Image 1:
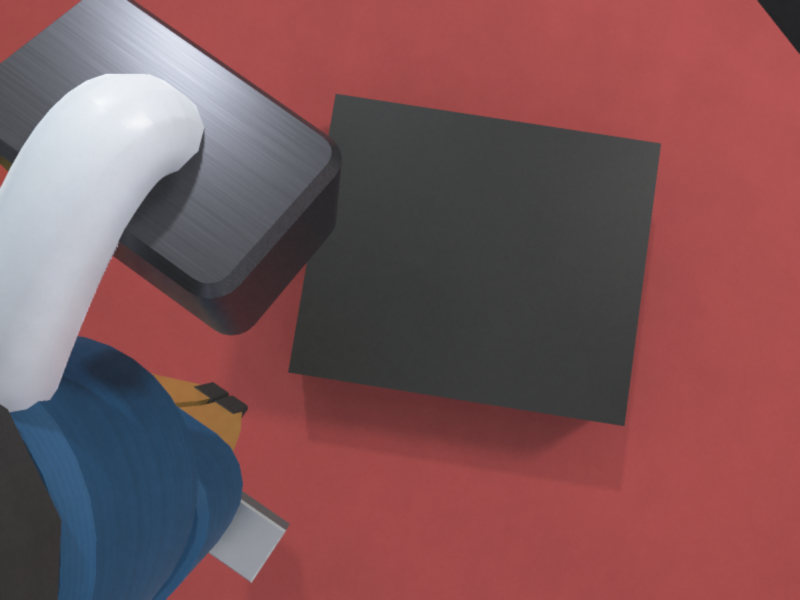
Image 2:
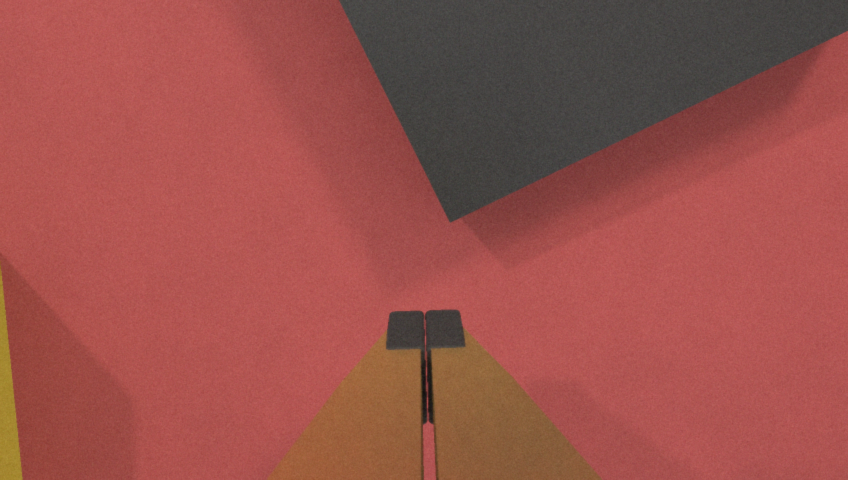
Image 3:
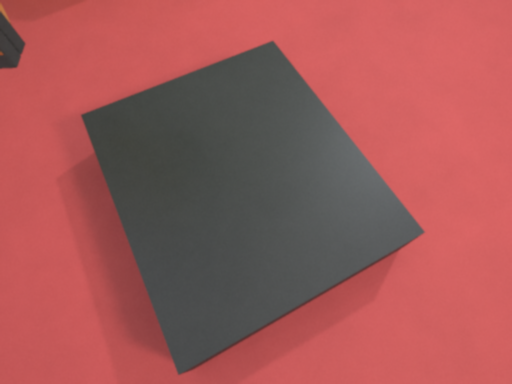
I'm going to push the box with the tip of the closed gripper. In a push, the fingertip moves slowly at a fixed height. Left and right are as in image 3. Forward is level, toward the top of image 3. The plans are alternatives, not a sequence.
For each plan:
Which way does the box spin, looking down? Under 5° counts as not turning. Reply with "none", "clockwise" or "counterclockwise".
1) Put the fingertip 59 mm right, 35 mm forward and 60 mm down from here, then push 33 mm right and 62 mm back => counterclockwise
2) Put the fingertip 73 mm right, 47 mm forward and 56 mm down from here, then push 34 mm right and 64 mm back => none
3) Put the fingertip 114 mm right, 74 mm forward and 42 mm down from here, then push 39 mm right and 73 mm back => clockwise
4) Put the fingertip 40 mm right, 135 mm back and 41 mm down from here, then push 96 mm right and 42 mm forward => counterclockwise
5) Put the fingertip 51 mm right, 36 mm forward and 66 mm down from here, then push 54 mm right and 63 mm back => none
